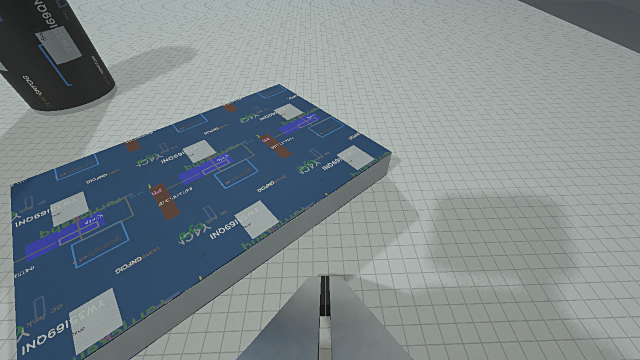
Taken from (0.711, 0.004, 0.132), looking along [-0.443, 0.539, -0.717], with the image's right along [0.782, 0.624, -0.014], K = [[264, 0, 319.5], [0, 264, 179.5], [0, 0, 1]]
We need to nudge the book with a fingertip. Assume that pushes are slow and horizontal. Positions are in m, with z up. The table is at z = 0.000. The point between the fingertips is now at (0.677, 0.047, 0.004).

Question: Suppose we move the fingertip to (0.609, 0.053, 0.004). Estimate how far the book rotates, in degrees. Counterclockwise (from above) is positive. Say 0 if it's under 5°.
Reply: 0
